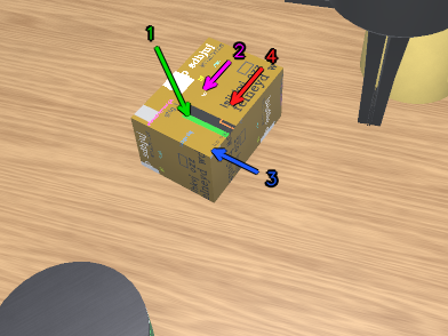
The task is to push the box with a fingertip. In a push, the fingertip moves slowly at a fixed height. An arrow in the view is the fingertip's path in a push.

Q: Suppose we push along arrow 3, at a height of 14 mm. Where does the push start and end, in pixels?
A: From (256, 172) to (214, 151)

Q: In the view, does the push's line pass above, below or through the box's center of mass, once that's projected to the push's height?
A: Below it

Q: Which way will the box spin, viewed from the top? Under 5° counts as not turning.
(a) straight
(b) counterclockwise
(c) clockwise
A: c
